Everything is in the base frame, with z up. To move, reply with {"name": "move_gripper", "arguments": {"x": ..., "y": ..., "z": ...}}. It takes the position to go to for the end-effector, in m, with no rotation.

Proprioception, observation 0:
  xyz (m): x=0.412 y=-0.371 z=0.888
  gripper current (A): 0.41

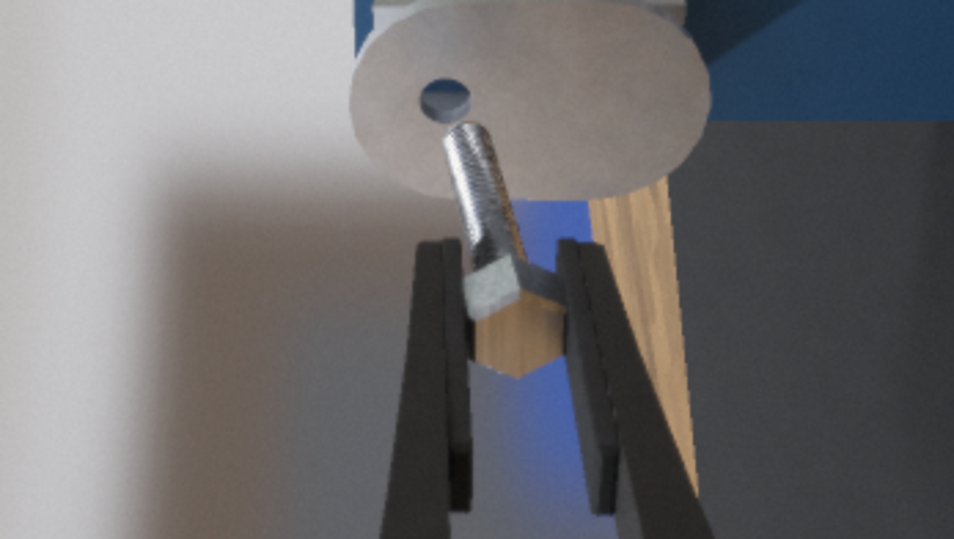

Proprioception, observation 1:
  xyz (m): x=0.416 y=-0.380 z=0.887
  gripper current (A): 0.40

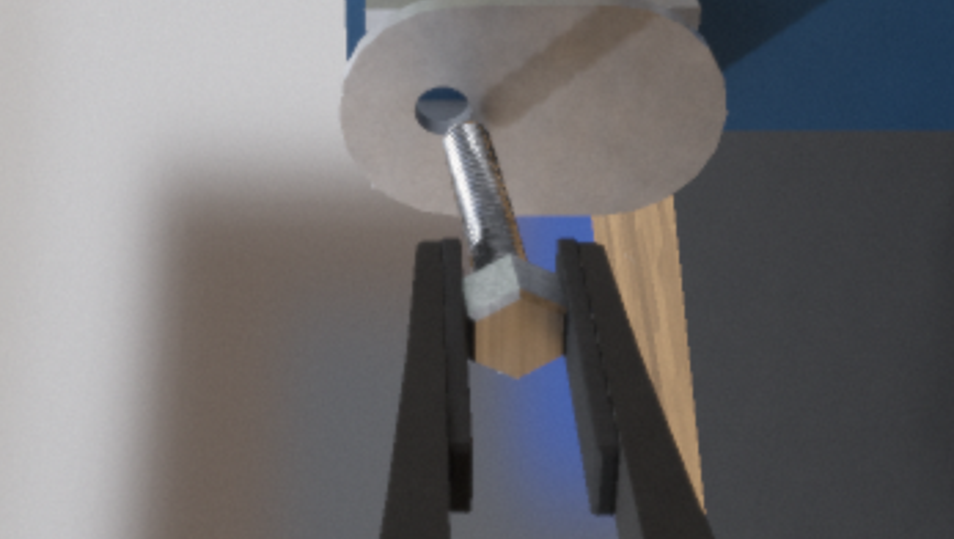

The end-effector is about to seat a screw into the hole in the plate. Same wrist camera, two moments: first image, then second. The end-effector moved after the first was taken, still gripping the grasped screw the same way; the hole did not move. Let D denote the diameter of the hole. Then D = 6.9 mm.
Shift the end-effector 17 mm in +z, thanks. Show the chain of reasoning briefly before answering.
Now at x=0.416 y=-0.380 z=0.887
Move by x=0.000 y=0.000 z=0.017
x: 0.416 + 0.000 = 0.416
y: -0.380 + 0.000 = -0.380
z: 0.887 + 0.017 = 0.904
Answer: {"name": "move_gripper", "arguments": {"x": 0.416, "y": -0.380, "z": 0.904}}
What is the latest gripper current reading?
0.40 A
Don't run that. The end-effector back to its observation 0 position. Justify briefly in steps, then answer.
Now at x=0.416 y=-0.380 z=0.887
Move by x=-0.004 y=0.009 z=0.001
x: 0.416 - 0.004 = 0.412
y: -0.380 + 0.009 = -0.371
z: 0.887 + 0.001 = 0.888
Answer: {"name": "move_gripper", "arguments": {"x": 0.412, "y": -0.371, "z": 0.888}}
